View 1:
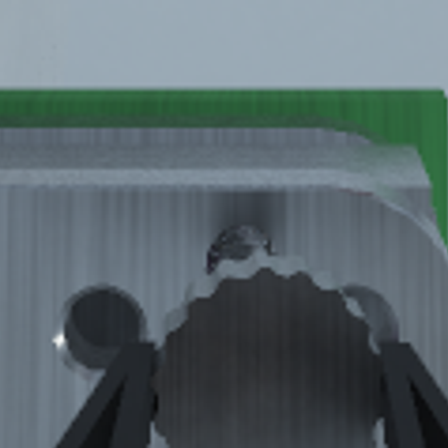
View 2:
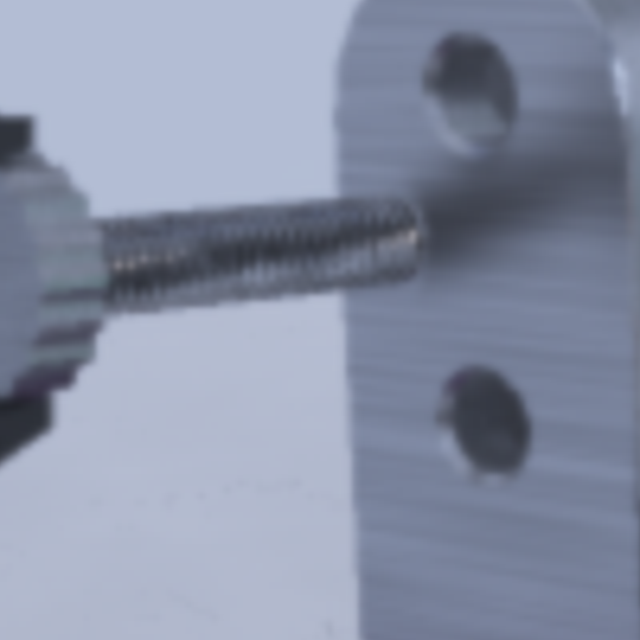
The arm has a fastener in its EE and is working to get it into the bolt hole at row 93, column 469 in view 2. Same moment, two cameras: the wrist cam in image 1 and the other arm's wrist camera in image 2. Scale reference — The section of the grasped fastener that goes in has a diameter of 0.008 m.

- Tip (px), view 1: x=240, y=262
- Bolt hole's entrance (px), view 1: x=353, y=333
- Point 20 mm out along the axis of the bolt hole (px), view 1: x=365, y=411
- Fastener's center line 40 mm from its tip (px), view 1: x=265, y=376
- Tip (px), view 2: x=397, y=239
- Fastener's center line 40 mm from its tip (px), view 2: x=16, y=275
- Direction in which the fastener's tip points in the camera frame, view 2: [0.73, -0.09, 0.68]
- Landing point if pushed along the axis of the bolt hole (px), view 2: x=404, y=237
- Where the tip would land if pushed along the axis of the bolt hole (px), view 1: x=240, y=259
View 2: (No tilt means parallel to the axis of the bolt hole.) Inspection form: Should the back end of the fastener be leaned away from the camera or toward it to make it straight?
The back end should be leaned 4° toward the camera.
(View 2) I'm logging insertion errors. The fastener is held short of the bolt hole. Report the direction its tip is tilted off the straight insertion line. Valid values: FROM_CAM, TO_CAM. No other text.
TO_CAM
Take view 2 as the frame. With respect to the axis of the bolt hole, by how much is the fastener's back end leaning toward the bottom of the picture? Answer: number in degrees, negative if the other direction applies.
-5
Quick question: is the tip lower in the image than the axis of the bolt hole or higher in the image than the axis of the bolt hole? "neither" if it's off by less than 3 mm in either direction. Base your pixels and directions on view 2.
Lower
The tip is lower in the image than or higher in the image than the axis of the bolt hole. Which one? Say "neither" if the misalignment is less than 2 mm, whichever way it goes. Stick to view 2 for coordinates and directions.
Lower
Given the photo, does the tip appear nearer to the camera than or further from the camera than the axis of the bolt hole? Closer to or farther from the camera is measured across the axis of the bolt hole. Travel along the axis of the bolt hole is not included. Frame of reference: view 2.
Further
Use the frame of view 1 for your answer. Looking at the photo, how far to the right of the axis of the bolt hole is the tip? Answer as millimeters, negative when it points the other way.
-12
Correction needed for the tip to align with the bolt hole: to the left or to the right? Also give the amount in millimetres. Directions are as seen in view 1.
Right, 12 mm
